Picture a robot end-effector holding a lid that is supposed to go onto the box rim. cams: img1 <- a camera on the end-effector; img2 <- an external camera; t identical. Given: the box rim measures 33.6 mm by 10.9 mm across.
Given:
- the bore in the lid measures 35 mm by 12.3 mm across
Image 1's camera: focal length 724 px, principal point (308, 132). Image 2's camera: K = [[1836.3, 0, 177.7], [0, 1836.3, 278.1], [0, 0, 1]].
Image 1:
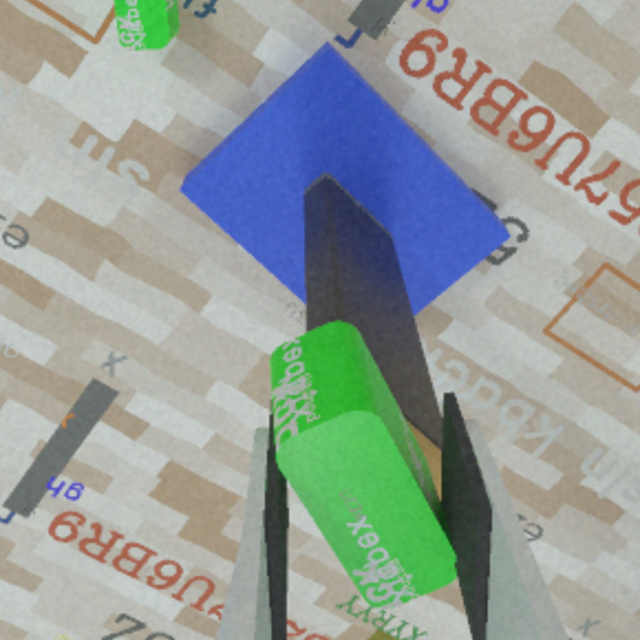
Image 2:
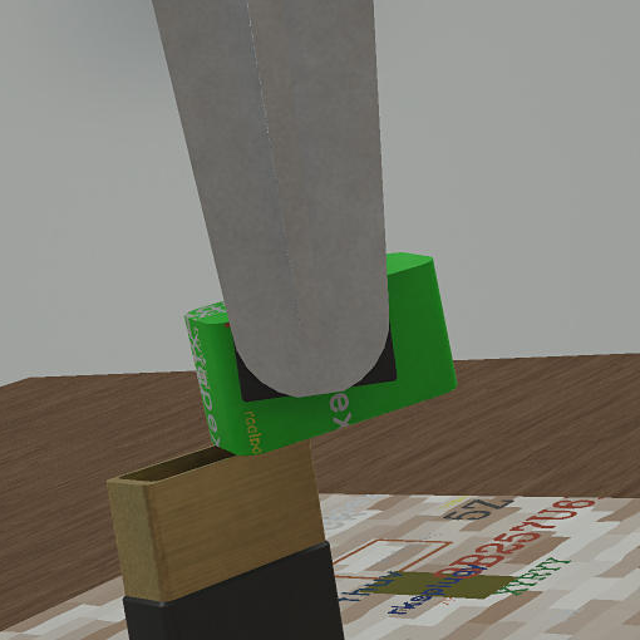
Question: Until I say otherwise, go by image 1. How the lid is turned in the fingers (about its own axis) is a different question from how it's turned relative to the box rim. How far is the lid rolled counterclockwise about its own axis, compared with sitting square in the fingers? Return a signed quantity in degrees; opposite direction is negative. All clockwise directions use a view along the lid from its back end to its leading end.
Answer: 22.8

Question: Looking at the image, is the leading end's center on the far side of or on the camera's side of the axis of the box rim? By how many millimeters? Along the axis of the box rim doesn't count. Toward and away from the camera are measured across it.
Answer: 20.6 mm to the camera's side

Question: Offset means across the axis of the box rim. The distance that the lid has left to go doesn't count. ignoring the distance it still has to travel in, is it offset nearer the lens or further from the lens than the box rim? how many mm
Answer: nearer the lens, 20.6 mm
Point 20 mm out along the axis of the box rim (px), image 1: (407, 597)
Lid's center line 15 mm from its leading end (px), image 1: (366, 485)

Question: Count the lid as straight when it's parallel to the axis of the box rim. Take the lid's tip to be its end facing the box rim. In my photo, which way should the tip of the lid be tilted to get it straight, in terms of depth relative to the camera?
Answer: Away from the camera

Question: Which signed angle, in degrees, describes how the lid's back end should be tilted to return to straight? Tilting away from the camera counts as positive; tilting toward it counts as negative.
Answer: -3.3°

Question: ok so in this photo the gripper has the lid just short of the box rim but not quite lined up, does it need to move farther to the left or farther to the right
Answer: farther to the right

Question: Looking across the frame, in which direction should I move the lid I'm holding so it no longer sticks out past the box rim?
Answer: To the right.

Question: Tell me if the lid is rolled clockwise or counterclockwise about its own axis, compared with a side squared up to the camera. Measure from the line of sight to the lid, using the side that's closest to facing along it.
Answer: Counterclockwise
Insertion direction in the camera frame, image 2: [0.16, 0.98, 0.10]
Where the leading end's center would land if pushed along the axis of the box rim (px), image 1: (350, 407)
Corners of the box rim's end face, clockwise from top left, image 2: (101, 481), (265, 428), (312, 430), (147, 485)
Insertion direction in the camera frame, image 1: [-0.01, -0.31, 0.95]
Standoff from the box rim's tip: 1.9 mm
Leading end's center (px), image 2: (335, 414)
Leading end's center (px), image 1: (351, 414)

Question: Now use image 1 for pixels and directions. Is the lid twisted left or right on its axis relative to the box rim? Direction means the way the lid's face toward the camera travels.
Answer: Right
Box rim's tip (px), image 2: (209, 455)
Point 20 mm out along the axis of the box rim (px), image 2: (188, 326)
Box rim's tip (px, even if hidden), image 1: (392, 497)

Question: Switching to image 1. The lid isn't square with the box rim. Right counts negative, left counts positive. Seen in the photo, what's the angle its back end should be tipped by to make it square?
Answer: 4.4°

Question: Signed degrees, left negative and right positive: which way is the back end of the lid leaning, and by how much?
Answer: +4.4°
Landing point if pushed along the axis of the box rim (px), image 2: (337, 426)

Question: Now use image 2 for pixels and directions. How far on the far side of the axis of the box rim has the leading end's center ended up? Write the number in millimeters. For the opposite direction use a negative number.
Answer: 7.0

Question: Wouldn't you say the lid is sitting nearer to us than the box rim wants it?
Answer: No
